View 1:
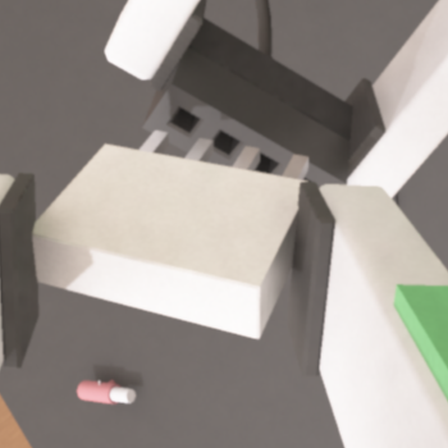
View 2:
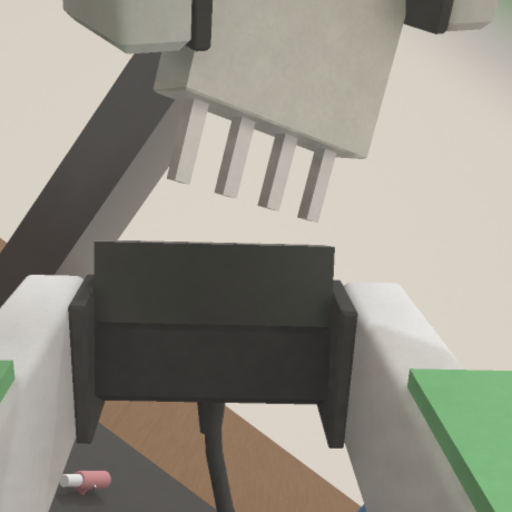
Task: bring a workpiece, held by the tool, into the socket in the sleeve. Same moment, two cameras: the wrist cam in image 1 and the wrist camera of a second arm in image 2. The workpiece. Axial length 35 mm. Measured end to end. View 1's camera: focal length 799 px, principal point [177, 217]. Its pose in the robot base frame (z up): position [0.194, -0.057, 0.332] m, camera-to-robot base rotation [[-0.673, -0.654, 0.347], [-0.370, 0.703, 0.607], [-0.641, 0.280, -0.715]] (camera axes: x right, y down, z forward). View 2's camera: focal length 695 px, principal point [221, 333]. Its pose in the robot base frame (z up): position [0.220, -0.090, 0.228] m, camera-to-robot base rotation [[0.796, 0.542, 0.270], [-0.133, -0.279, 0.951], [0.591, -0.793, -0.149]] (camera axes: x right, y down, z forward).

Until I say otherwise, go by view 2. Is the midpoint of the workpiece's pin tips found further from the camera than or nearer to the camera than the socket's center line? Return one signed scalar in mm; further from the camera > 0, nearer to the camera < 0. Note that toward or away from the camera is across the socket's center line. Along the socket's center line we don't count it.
-4.3

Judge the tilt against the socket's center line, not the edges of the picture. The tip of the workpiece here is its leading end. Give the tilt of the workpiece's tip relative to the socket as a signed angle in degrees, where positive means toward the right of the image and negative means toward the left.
-13°

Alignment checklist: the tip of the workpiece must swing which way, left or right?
right

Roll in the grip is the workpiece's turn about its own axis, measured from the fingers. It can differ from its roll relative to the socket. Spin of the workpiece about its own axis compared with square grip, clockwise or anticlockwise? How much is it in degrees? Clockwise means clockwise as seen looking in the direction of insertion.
anticlockwise, 5 degrees

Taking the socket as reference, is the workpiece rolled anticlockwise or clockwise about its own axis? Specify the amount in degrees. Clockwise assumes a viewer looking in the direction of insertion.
anticlockwise, 33 degrees

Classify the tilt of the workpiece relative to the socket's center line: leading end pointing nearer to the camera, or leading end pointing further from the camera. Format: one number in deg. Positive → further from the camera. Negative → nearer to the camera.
-1

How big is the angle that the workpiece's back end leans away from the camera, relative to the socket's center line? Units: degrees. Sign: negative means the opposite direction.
1
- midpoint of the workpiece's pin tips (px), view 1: [229, 149]
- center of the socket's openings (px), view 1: [244, 155]
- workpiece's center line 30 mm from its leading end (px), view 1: [154, 262]
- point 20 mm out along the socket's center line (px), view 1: [226, 236]
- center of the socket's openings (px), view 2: [214, 243]
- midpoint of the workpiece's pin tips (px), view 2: [247, 202]
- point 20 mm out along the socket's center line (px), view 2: [217, 108]
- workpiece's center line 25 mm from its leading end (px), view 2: [290, 27]
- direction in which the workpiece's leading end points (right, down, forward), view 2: [-0.24, 0.96, 0.13]
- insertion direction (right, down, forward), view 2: [-0.02, 0.99, 0.15]
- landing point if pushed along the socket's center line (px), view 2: [246, 244]
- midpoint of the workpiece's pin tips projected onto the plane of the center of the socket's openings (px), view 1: [234, 126]
